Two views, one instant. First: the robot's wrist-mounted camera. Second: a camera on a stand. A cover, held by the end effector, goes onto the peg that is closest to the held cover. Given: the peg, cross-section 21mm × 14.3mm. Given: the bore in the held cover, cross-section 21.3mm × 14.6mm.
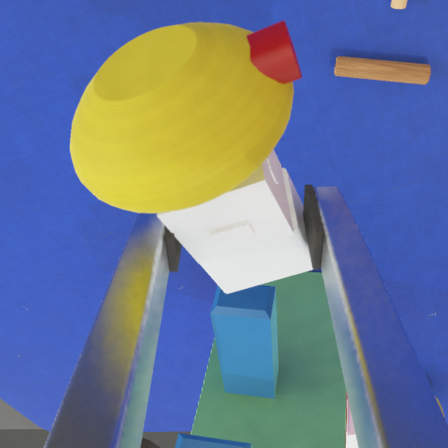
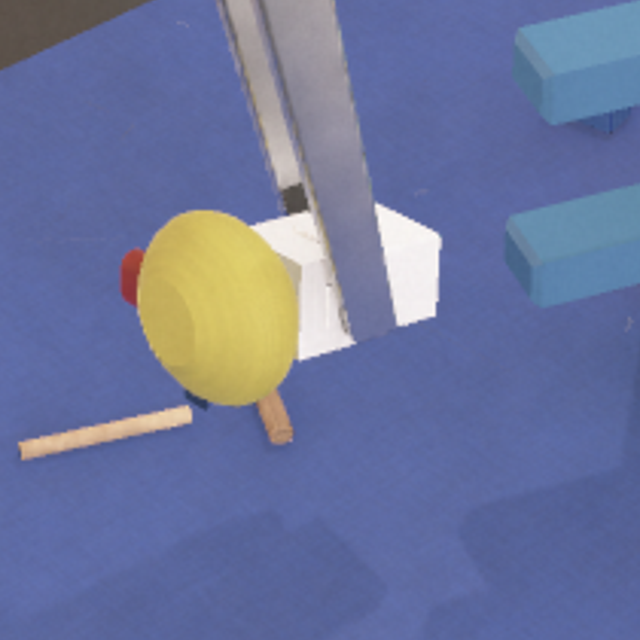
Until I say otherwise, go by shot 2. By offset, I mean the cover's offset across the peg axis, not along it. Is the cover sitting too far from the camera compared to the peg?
Yes
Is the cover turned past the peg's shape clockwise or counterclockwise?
counterclockwise
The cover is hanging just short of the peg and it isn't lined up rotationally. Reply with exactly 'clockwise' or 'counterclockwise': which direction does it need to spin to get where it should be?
clockwise
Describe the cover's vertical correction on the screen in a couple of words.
Move it down
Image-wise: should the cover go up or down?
Down
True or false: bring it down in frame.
True
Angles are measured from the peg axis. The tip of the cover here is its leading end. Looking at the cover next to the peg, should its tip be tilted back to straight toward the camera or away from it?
Its tip should be tilted back toward the camera.
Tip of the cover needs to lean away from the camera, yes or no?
No
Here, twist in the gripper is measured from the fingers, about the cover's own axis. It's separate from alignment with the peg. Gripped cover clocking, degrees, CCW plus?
+4°
